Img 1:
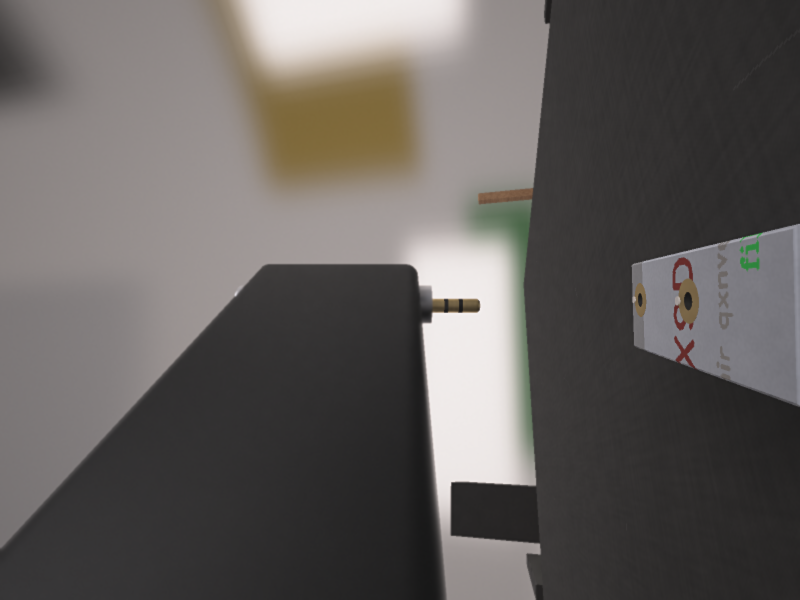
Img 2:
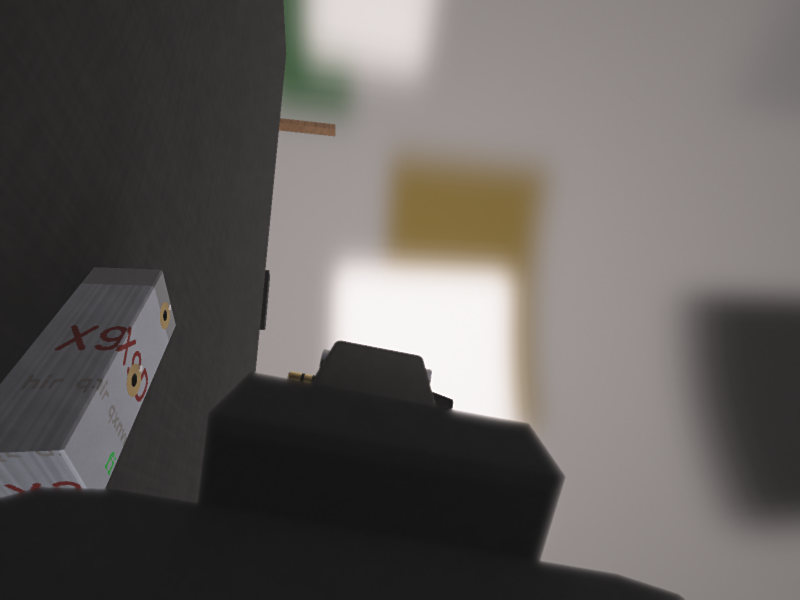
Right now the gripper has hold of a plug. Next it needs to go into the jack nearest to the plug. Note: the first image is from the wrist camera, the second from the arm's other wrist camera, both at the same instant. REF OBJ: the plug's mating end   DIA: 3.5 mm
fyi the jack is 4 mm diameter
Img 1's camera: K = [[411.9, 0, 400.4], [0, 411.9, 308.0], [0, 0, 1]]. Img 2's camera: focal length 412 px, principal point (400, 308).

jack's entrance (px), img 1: (688, 301)
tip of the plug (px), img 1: (479, 305)
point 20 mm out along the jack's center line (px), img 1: (588, 304)
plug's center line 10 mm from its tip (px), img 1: (438, 305)
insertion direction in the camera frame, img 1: [0.97, -0.04, -0.23]
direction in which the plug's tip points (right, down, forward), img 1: [1.00, 0.00, -0.01]
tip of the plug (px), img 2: (288, 376)
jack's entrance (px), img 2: (134, 380)
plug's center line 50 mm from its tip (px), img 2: (439, 404)
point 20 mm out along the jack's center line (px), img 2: (206, 379)
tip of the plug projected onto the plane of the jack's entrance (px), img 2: (136, 377)
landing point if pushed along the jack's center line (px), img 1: (684, 298)
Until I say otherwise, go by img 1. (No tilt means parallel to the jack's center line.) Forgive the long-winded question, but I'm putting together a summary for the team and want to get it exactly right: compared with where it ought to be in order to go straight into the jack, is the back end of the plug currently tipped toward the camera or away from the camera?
Toward
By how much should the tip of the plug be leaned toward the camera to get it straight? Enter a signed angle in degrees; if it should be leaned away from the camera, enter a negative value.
13°
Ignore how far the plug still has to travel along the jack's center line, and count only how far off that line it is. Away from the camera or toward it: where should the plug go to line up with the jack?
Toward it
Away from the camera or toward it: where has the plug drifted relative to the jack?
Away from it
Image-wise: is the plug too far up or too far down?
Too far up
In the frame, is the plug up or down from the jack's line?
It's up from the line in the frame.
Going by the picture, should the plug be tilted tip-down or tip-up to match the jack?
tip-up
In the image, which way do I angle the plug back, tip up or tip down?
Tip up
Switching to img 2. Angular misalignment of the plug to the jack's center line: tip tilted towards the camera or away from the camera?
away
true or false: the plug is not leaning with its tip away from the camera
false
